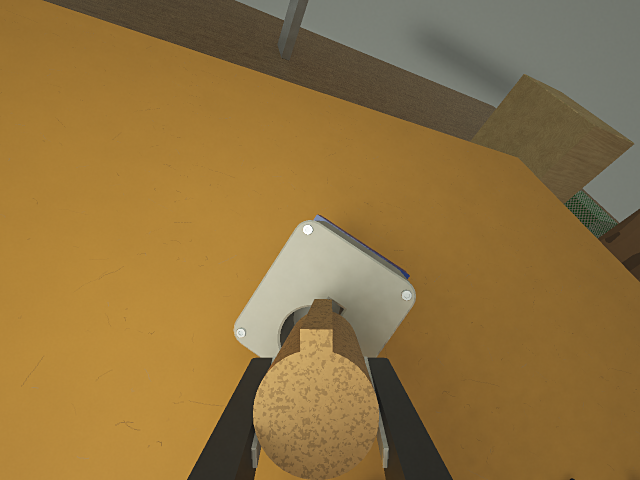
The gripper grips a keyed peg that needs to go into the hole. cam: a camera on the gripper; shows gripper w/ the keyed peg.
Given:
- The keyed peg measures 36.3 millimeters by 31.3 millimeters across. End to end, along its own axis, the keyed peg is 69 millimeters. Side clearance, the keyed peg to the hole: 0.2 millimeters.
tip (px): (322, 345)
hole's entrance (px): (312, 340)
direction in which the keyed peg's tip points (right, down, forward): [0.03, 0.07, 1.00]
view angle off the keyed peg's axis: 14 degrees
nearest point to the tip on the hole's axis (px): (310, 344)
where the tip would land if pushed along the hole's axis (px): (324, 341)
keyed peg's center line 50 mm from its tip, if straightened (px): (304, 404)
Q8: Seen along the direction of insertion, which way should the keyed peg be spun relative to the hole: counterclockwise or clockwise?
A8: It should be spun clockwise.
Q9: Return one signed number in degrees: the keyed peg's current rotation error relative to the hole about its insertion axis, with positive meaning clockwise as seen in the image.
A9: -33
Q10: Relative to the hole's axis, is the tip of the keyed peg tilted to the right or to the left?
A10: left
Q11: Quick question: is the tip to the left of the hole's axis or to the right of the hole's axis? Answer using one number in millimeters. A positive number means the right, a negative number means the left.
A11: 5
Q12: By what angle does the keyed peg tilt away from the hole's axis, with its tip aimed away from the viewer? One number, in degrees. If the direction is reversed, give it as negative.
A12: 8
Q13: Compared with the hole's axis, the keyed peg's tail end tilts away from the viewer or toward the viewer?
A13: toward
